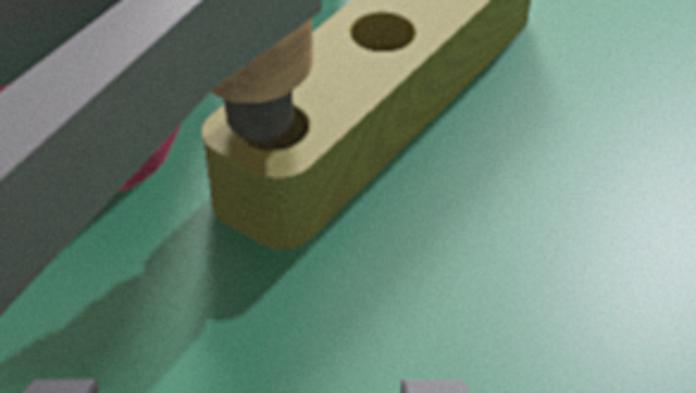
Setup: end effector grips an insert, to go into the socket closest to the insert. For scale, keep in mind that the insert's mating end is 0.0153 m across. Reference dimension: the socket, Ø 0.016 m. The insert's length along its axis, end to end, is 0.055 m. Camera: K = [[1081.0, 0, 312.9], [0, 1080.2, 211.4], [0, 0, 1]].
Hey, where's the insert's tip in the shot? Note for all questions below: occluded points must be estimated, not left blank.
[259, 117]
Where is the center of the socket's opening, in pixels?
[273, 125]
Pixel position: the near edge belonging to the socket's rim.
[275, 150]
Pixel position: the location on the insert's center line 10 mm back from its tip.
[257, 82]
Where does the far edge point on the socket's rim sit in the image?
[272, 102]
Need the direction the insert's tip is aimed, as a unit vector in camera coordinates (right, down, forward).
[0.02, 0.69, 0.73]
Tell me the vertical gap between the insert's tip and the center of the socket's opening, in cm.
0.24
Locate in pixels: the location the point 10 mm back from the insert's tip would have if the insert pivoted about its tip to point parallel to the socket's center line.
[257, 82]
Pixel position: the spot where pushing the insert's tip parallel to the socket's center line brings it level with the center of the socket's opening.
[260, 125]
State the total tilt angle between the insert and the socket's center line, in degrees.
0.0
